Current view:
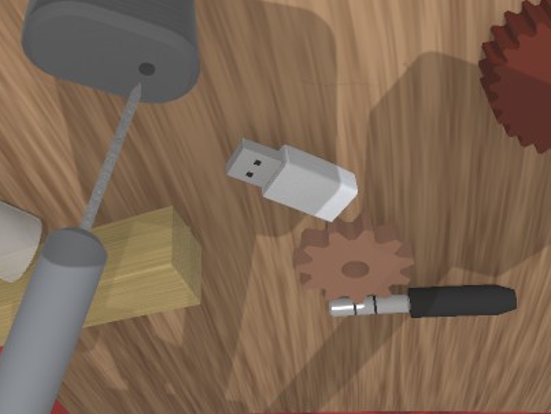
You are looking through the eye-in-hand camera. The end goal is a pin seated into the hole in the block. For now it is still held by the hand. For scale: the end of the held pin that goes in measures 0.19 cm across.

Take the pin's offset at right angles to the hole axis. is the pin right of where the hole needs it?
no
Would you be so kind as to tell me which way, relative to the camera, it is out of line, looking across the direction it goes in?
Away from the camera
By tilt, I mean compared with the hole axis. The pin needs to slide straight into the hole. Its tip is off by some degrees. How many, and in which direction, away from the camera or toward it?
10 degrees, toward the camera.
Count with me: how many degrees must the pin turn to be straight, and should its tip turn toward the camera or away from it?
10 degrees, away from the camera.
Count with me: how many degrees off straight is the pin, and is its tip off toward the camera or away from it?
10 degrees, toward the camera.
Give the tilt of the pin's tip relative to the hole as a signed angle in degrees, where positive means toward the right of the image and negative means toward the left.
+14°
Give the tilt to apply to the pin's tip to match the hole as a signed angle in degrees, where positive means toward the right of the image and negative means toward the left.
-14°
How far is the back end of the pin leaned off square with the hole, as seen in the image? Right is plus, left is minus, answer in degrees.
-14°
